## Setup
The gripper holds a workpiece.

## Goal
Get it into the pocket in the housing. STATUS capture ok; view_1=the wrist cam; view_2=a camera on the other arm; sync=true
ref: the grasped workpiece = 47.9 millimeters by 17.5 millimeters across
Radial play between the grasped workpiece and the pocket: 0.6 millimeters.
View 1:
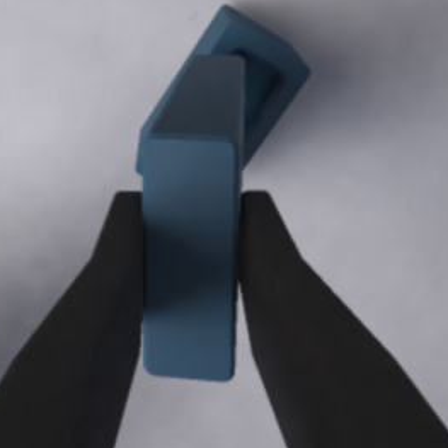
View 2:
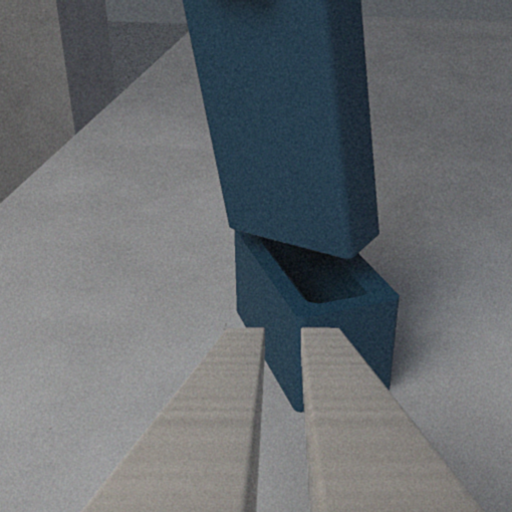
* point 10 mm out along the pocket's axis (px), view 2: (310, 230)
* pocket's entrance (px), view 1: (221, 121)

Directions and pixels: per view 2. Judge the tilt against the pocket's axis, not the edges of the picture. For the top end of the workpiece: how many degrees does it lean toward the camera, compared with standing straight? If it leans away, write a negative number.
+3°

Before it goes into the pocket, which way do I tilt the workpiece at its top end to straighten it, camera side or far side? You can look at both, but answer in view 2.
Far side
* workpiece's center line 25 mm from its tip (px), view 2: (290, 157)
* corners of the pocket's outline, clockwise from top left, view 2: (257, 230), (308, 223), (370, 291), (311, 302)
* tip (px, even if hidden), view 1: (216, 127)
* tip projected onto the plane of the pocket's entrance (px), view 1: (214, 116)

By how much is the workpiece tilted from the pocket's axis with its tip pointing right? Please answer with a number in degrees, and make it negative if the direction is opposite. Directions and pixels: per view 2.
8
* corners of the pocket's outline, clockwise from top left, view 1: (238, 47), (285, 76), (205, 191), (159, 164)

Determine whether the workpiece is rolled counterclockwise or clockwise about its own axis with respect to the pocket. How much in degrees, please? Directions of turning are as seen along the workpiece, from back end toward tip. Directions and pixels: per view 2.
32° counterclockwise

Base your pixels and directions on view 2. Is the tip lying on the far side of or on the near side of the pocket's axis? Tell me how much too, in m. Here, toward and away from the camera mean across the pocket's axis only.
0.0011 m to the near side
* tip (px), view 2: (301, 231)
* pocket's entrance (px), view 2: (309, 258)
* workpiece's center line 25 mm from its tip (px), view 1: (211, 152)
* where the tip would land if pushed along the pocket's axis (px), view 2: (301, 260)
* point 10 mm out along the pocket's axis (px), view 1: (223, 132)
